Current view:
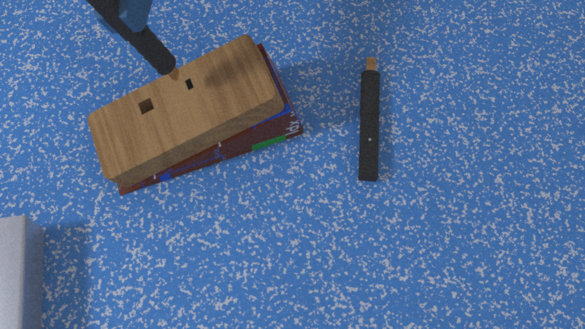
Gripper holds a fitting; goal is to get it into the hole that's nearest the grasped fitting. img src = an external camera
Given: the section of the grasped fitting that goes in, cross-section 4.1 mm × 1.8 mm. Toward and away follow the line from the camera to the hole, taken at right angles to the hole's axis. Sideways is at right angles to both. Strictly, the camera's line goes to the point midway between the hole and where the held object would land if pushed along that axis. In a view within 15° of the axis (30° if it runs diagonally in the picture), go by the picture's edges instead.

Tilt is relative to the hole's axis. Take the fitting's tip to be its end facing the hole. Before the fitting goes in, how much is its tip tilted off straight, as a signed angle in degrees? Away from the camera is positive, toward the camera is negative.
-2°
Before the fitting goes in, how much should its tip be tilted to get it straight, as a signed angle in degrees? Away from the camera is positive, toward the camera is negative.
+2°
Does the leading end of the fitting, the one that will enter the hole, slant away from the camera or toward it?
toward
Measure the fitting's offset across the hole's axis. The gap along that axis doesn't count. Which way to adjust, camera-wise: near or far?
Far.
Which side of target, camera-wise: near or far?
Near.
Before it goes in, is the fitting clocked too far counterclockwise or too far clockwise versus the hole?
clockwise
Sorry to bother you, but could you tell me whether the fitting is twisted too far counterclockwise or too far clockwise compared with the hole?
Clockwise
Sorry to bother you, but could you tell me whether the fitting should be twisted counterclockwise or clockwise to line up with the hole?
Counterclockwise
